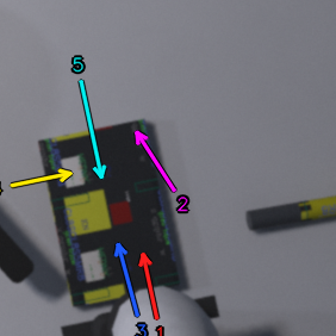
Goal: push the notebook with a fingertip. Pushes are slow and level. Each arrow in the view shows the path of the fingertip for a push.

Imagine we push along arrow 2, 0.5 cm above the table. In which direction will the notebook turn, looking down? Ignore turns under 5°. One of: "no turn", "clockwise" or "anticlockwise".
anticlockwise
